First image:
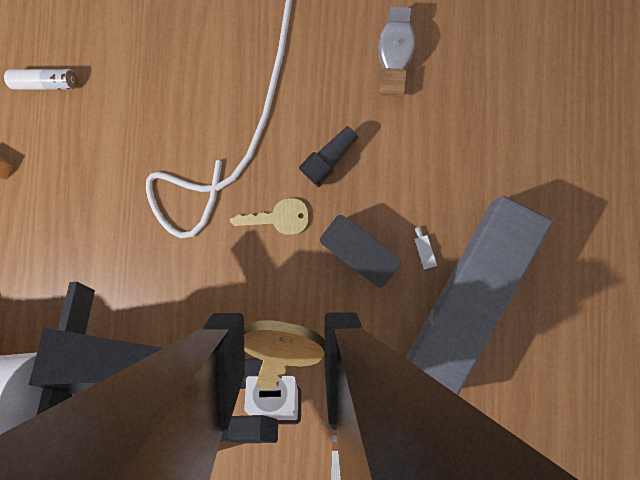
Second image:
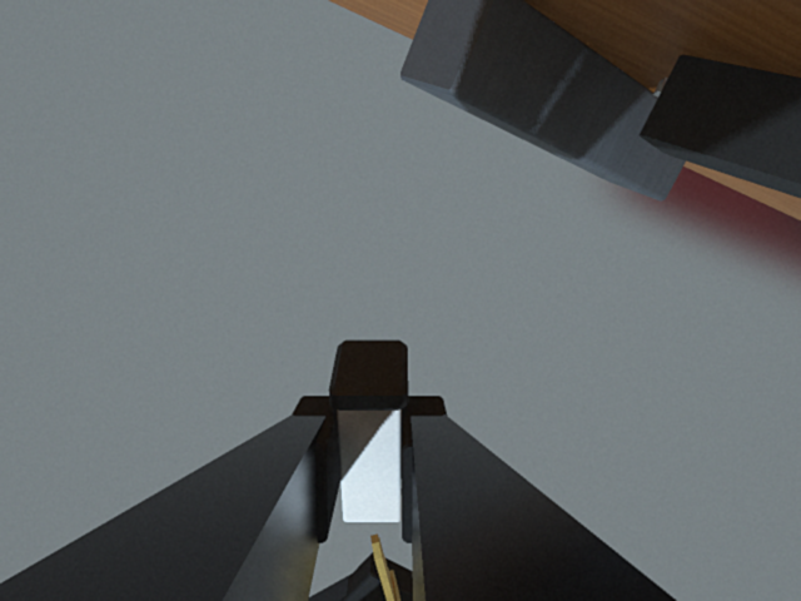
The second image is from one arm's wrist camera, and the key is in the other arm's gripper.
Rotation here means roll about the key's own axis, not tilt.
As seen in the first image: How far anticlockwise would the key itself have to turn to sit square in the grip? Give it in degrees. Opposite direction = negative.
9
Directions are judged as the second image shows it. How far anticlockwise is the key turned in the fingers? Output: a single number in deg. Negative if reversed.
9
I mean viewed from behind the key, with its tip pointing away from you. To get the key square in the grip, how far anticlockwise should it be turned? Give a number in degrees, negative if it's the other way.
9
